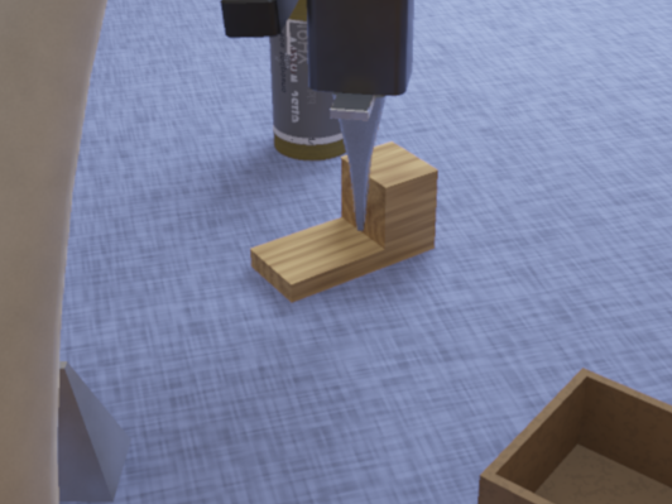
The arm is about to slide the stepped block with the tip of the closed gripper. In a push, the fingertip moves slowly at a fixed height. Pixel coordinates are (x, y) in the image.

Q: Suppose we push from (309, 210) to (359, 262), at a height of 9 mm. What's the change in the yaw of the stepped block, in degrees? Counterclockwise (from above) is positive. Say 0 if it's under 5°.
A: 44
